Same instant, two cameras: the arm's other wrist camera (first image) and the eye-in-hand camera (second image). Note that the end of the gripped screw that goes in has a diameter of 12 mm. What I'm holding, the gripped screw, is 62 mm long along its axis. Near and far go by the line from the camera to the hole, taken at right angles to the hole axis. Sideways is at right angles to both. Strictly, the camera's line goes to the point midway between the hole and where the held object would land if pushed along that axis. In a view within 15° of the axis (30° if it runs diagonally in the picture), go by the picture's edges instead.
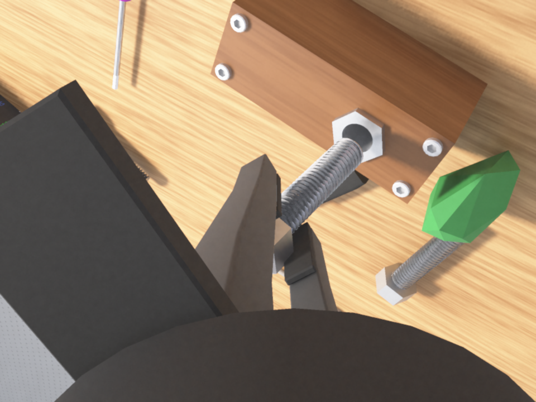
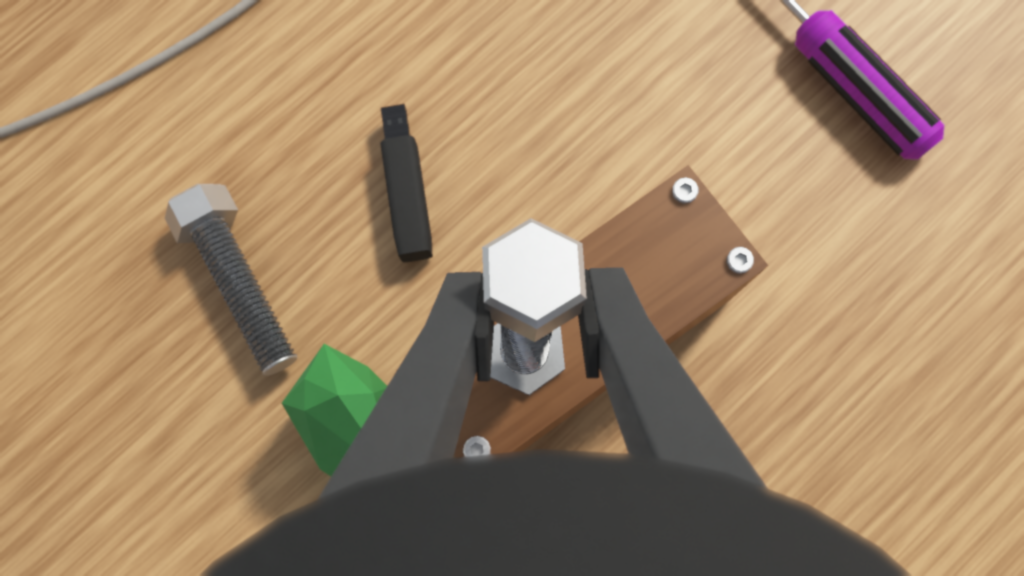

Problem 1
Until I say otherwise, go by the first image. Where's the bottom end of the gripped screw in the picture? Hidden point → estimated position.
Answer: x=349, y=151
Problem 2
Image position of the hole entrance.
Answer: x=357, y=138
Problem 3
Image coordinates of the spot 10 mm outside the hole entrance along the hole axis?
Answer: x=346, y=151
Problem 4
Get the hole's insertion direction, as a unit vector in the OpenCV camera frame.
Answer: [0.48, -0.56, 0.67]
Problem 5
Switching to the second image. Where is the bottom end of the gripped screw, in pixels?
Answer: x=523, y=351
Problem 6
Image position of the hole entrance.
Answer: x=524, y=350
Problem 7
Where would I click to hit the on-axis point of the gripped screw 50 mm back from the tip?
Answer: x=531, y=290
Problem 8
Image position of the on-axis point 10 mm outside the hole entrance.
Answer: x=524, y=345
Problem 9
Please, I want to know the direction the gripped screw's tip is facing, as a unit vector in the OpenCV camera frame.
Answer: [-0.02, 0.31, 0.95]
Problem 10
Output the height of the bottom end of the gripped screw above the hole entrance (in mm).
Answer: 10.6 mm
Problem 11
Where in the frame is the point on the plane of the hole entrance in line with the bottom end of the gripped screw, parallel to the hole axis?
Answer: x=524, y=356
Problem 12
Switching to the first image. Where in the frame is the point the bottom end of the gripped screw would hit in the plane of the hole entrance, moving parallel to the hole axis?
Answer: x=360, y=137
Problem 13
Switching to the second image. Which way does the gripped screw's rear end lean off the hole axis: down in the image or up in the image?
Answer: up
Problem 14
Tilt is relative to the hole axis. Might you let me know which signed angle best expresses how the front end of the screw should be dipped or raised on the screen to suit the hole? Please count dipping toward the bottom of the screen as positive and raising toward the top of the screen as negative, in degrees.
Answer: -6°
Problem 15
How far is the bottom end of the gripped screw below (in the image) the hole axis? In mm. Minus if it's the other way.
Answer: 1.5
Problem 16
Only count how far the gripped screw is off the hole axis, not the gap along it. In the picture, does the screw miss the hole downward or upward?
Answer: It misses downward in the picture.
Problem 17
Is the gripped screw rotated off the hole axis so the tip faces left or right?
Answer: left
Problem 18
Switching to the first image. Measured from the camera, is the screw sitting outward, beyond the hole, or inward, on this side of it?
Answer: Inward
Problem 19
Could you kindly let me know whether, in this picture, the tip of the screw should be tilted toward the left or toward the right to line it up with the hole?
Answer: The tip should be tilted toward the left.
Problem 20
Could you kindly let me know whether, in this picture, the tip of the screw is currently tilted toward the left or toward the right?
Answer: The tip is tilted toward the right.
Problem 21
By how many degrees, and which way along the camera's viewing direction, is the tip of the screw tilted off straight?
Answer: 4° toward the camera
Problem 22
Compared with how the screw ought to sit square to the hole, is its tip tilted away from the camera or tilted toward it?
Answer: Toward it
